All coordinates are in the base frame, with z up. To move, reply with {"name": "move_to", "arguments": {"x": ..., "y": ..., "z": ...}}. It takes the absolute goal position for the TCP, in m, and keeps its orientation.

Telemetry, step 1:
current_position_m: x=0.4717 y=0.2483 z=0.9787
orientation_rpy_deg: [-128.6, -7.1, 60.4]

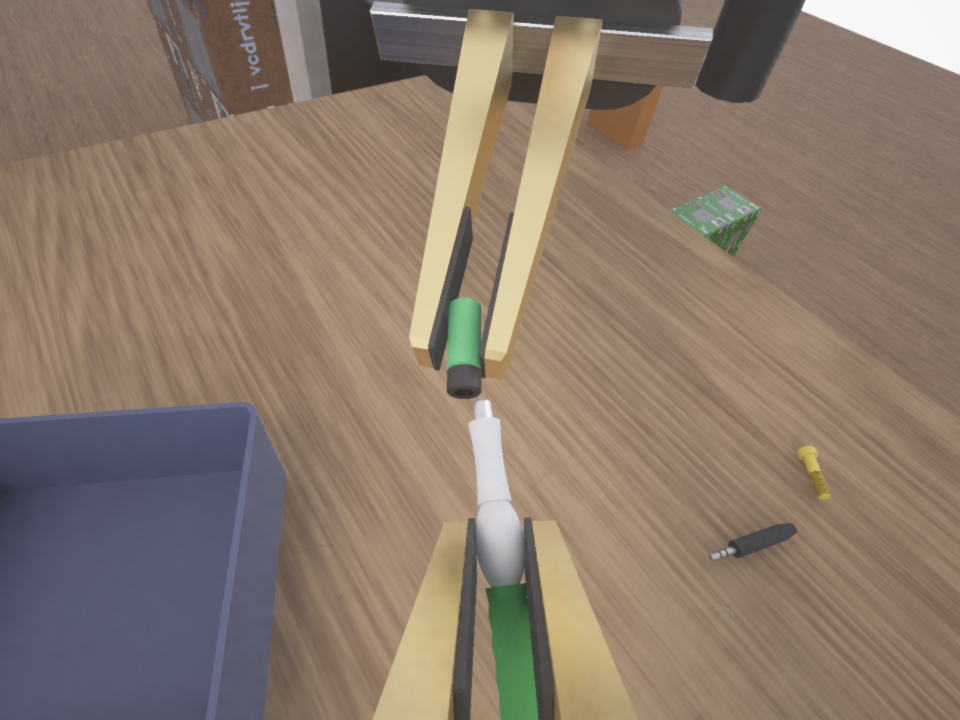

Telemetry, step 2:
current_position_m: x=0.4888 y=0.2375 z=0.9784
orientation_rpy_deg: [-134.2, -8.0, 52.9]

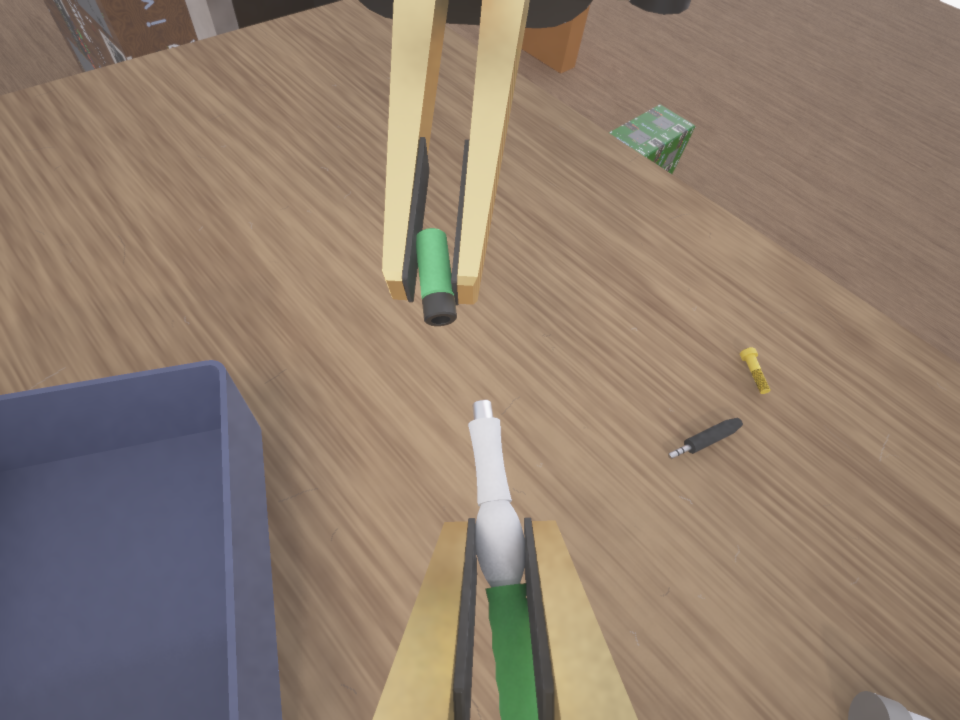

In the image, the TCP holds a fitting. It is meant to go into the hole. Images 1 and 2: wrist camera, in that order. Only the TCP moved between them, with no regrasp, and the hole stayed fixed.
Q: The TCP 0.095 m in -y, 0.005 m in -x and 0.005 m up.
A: {"name": "move_to", "arguments": {"x": 0.4838, "y": 0.1425, "z": 0.9834}}
